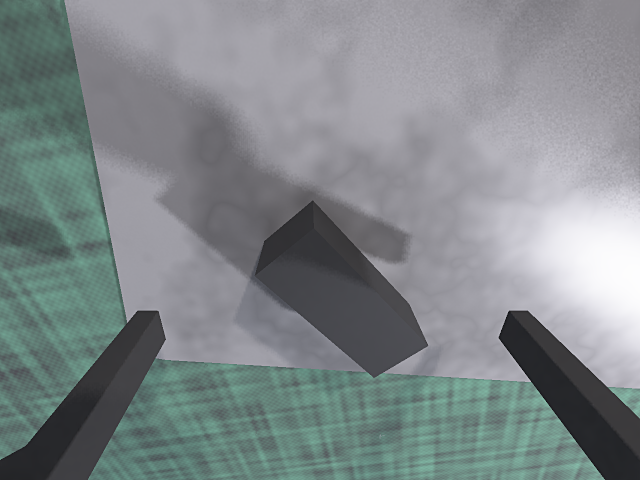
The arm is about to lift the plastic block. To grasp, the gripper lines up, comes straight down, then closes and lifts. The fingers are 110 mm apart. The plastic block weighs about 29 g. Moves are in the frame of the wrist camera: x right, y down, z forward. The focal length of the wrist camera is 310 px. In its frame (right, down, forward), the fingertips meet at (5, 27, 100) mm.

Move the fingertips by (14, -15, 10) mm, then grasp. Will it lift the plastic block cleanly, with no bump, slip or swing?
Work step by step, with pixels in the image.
Open fingertips: (217, 274) and (526, 275)
Their height above the table: 9 mm
Way in: clear.
The fingers overlap it by 14 mm from their tips.
Width at the pads: 31 mm
Once gripped, the pads press on it about 10° from head-on.
Weight: about 29 g
Center of mass: (344, 292), 8 mm horizontally from the middle of where it's gripped
The pads can hold that.
Answer: Yes

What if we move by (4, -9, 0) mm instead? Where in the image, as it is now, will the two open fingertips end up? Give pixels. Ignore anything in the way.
(174, 298) and (514, 298)
